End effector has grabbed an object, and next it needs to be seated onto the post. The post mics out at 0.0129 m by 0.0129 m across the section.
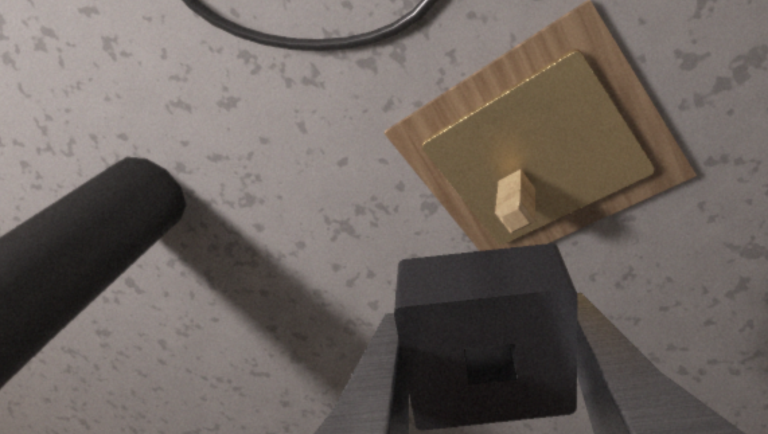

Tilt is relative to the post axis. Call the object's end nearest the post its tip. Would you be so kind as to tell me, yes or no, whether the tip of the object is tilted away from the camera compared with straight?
Yes
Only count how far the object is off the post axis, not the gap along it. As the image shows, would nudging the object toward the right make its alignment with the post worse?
No
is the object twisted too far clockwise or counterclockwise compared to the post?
clockwise
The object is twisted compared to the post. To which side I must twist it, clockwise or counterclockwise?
Counterclockwise
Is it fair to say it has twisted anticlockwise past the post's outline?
No
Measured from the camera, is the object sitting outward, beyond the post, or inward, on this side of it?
Inward
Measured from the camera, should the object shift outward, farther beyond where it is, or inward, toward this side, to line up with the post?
Outward
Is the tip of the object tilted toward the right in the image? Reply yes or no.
no
